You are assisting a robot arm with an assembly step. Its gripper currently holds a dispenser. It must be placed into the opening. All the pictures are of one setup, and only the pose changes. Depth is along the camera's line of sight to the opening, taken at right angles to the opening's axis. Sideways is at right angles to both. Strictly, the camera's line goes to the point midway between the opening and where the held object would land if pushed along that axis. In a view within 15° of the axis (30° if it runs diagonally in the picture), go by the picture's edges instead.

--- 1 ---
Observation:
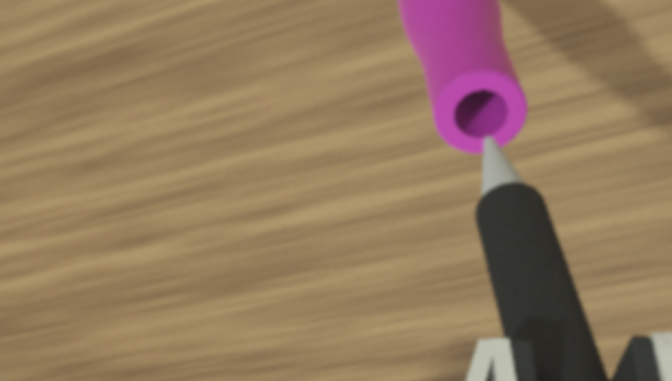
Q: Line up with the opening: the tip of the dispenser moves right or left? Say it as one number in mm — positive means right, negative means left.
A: 0

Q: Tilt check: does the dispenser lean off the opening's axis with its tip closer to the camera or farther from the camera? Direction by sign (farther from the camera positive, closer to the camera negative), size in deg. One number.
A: 0

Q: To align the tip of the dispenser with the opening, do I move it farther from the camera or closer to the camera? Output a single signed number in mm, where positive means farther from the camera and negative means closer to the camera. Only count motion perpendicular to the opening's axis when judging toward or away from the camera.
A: 0

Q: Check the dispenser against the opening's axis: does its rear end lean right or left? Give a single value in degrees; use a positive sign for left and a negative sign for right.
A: 0
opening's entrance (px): (481, 114)
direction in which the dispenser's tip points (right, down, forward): [-0.01, -0.54, 0.84]

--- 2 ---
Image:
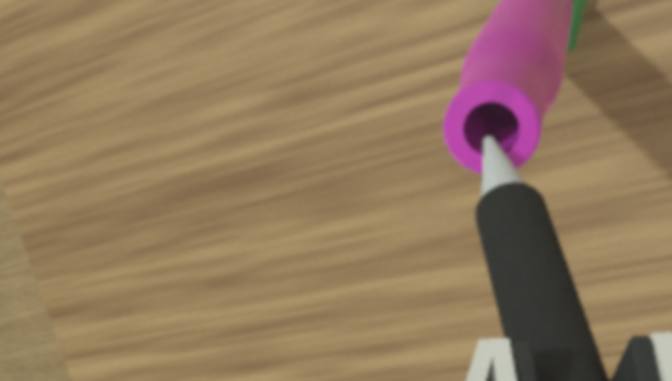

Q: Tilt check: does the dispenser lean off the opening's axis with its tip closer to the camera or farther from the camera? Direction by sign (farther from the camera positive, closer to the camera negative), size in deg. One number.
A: -10

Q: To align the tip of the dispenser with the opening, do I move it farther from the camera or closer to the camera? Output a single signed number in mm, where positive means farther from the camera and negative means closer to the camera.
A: -1

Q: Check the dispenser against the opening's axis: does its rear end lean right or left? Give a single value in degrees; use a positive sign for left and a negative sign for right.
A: -18
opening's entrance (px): (491, 129)
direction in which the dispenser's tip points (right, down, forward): [-0.01, -0.54, 0.84]

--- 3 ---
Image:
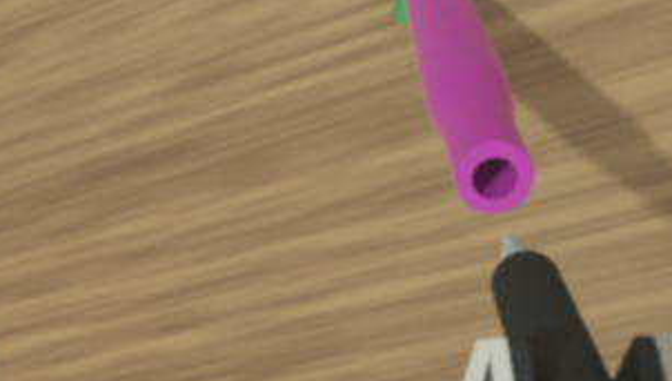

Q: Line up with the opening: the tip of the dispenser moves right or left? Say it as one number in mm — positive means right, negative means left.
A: 1

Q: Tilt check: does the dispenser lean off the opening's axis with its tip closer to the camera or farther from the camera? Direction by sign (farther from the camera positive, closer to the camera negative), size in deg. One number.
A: 10

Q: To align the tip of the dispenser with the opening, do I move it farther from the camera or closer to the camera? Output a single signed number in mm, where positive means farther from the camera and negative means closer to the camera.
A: 4
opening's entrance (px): (494, 178)
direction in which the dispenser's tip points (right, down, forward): [0.05, -0.27, 0.96]

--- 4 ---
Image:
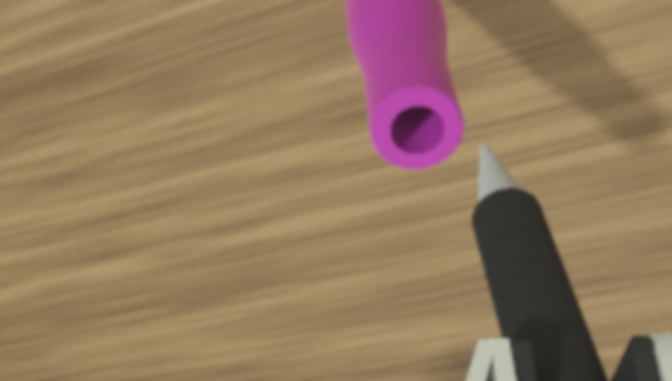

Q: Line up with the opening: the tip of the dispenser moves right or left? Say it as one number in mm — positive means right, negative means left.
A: -8

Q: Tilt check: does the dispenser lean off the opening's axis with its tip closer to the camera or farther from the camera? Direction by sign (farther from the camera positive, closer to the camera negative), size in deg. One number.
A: 1

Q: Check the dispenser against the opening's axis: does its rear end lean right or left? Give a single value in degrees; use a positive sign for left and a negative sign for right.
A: 0
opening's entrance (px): (417, 130)
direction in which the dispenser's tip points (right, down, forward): [-0.02, -0.51, 0.86]

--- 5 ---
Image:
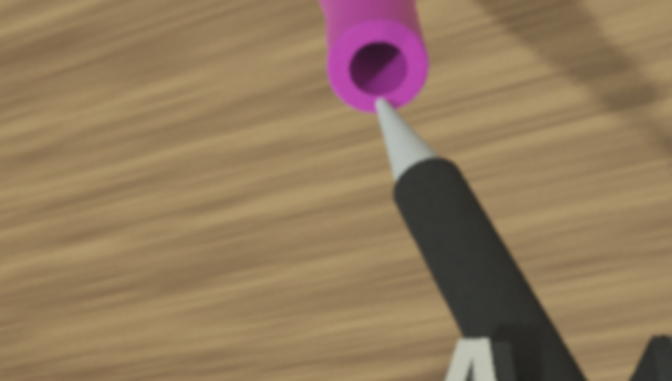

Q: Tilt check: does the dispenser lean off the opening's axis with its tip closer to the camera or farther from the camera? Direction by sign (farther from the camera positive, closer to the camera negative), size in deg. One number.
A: -11

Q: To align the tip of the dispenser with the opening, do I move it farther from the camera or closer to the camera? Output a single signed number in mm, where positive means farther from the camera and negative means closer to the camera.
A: -4

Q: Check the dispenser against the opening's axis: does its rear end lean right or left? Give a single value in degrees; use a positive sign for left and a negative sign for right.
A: -14
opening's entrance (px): (378, 68)
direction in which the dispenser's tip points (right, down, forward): [-0.27, -0.62, 0.73]

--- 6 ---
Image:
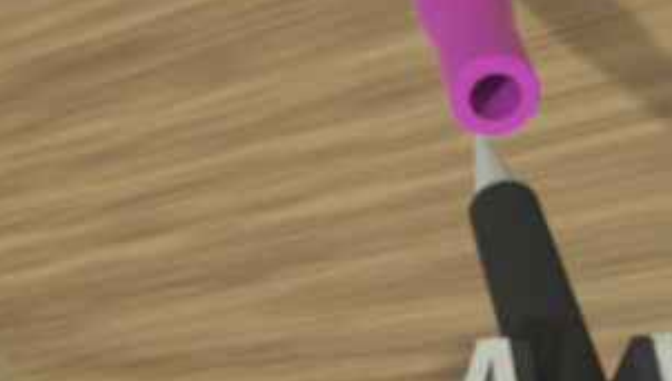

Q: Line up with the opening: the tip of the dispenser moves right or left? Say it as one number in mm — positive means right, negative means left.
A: 4

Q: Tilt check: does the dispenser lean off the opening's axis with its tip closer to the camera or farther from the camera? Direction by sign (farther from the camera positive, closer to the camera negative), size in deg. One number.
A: -1

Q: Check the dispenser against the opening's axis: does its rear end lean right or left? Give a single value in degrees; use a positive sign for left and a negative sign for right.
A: -1
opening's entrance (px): (495, 97)
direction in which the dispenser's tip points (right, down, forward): [-0.03, -0.54, 0.84]

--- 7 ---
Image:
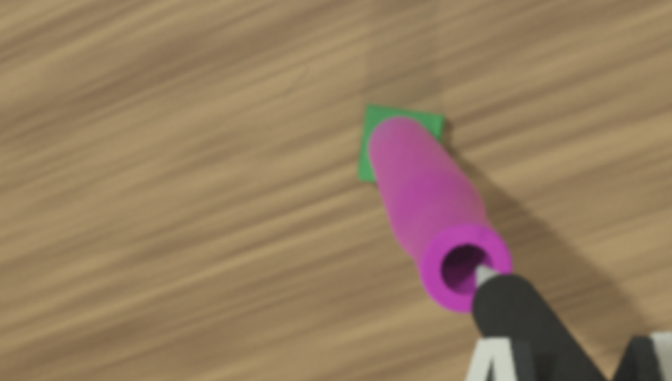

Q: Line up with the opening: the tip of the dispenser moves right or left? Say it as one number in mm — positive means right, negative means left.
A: -2

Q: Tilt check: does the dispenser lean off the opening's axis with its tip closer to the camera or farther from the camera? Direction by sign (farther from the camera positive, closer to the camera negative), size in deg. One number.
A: 0

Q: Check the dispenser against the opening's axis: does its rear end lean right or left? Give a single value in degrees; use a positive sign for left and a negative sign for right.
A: 0
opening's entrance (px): (466, 269)
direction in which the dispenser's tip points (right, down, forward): [-0.01, -0.19, 0.98]

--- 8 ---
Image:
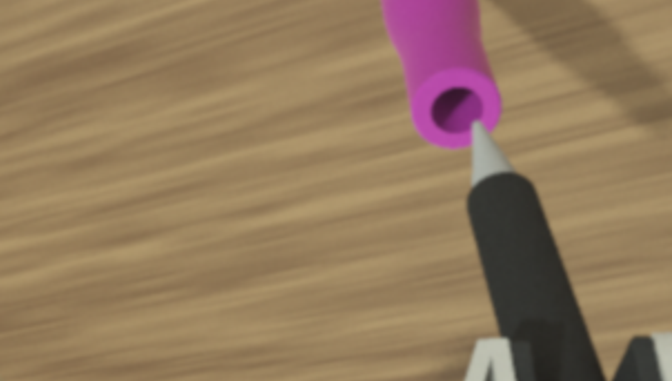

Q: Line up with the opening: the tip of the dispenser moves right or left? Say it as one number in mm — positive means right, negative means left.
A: -2

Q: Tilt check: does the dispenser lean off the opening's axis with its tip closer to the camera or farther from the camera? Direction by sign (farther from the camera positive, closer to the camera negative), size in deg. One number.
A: -3

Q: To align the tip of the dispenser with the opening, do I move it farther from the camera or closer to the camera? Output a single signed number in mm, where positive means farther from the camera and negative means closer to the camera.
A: 3

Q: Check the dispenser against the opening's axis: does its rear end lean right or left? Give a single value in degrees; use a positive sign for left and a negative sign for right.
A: -1
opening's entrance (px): (456, 110)
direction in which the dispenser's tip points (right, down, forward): [-0.04, -0.57, 0.82]
